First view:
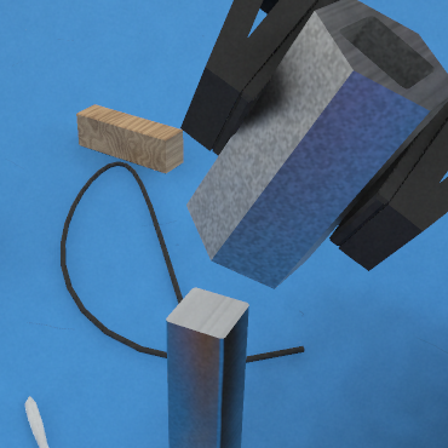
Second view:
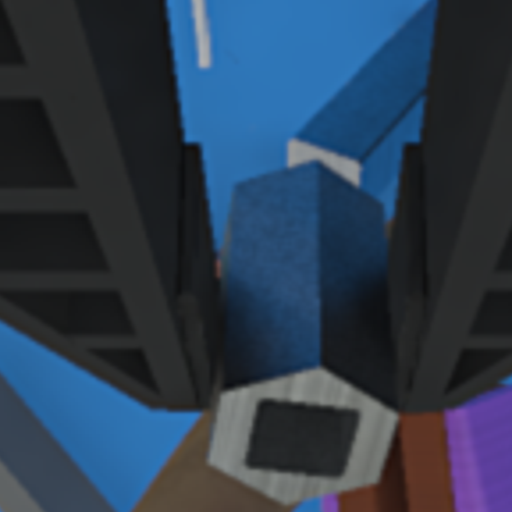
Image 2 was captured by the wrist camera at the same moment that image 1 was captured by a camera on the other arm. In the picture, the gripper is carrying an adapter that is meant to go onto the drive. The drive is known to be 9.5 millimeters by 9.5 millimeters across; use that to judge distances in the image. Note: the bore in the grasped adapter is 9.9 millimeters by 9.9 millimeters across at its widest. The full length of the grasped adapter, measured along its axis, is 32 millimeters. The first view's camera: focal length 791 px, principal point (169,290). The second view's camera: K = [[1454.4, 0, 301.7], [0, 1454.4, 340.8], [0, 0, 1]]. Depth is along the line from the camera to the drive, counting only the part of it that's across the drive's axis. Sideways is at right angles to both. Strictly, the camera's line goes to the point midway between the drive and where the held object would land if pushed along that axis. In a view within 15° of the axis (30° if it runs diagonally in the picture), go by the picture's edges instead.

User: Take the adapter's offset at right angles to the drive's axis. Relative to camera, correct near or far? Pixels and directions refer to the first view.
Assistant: Near
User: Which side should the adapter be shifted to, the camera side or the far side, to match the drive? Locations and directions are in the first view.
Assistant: The camera side, 1.8 mm.
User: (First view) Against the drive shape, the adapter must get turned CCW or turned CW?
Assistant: CCW
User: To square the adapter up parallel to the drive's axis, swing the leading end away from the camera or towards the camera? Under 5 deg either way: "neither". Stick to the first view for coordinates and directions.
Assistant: towards
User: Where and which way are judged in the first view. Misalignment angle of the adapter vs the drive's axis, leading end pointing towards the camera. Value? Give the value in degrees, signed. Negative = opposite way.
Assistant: -12
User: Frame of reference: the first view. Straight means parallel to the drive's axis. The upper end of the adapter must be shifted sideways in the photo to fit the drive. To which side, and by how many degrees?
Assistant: Left, 27°
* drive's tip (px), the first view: (208,312)
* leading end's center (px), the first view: (246,234)
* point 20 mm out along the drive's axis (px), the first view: (210,192)
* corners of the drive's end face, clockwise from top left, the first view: (193,286), (250,303), (223,339), (164,320)
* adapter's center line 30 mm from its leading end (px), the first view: (376,66)
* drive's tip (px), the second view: (322,182)
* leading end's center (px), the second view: (301,226)
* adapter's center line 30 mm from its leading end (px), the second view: (301,422)
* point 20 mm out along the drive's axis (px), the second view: (236,277)
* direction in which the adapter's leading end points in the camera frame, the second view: [0.00, -0.68, 0.73]
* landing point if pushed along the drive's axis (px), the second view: (353,168)
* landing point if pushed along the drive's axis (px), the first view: (242,306)
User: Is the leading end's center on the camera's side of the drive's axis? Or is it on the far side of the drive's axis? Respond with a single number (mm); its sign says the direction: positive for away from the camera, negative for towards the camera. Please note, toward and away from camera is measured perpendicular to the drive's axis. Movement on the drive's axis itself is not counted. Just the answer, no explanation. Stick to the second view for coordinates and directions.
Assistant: -5.2
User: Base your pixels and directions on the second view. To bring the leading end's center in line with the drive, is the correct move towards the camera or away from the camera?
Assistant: away
